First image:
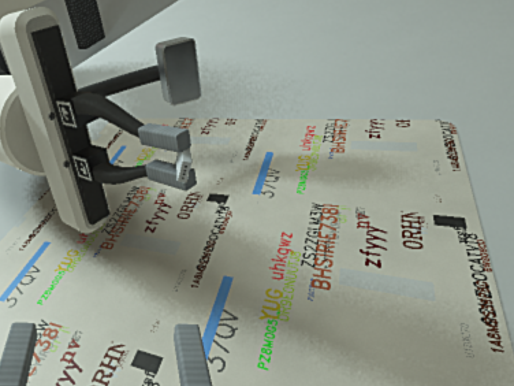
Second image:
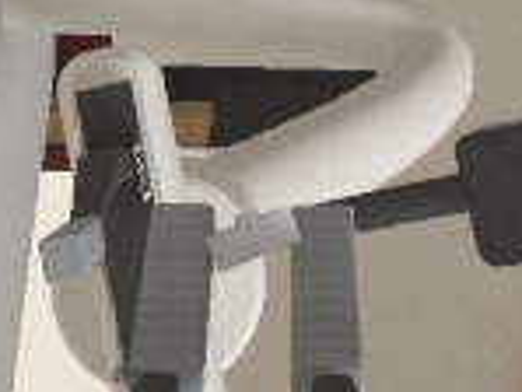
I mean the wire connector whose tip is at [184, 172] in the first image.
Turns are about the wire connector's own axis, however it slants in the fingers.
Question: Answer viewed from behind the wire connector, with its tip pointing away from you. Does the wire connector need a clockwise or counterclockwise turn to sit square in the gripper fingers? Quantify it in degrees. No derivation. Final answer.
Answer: 21 deg clockwise
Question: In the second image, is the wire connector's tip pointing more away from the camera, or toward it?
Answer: away
